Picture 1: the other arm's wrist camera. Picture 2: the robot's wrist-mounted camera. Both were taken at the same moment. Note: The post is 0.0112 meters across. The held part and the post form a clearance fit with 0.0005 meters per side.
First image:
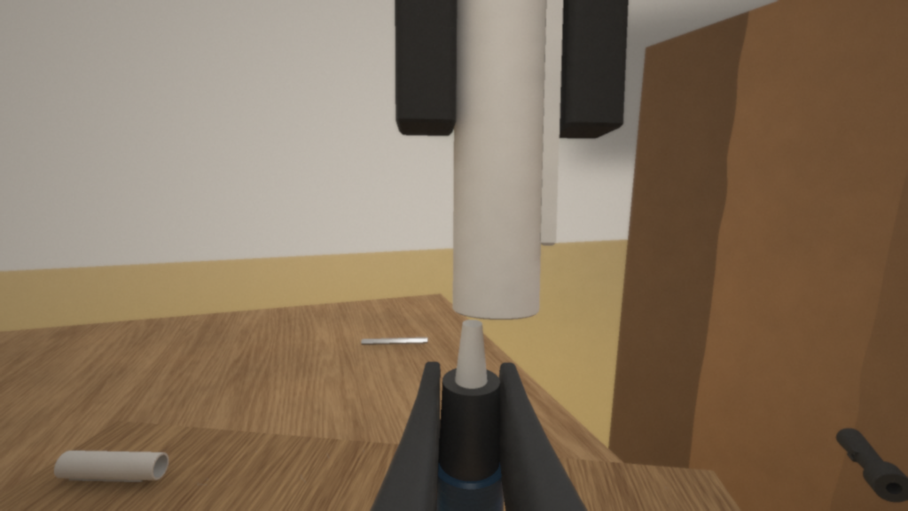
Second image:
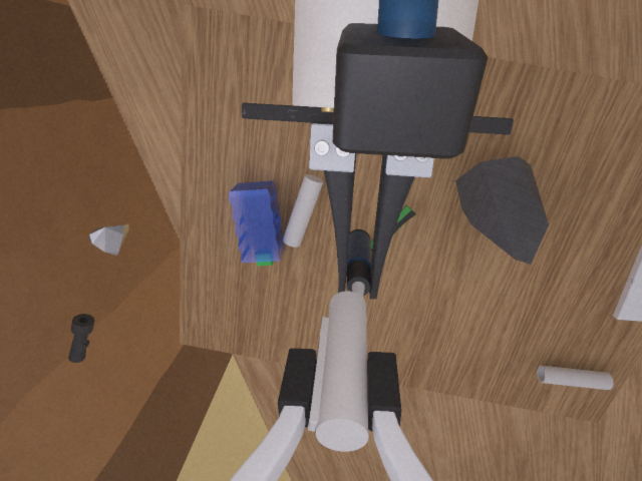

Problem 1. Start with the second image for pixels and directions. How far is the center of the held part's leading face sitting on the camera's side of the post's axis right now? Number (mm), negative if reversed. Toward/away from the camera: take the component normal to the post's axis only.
-2

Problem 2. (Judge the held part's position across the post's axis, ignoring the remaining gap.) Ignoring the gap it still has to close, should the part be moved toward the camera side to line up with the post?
Yes

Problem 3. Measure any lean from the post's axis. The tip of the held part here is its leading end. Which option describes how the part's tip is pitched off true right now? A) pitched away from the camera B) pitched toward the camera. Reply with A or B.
B

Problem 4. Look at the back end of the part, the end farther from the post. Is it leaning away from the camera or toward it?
Away

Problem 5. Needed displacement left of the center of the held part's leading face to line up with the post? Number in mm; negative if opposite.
-4

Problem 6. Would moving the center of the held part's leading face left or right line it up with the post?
Right
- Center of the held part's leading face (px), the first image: [495, 310]
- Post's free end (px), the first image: [472, 323]
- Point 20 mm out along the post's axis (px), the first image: [475, 204]
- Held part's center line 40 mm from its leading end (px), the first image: [499, 69]
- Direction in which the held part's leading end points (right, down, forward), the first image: [-0.01, 1.00, 0.09]
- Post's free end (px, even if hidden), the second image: [358, 299]
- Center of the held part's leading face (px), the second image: [347, 305]
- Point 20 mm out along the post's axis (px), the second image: [358, 328]
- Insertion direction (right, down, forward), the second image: [0.09, -0.38, 0.92]
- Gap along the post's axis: 2 mm
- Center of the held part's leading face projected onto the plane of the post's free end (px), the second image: [348, 303]
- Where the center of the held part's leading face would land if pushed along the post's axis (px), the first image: [495, 319]
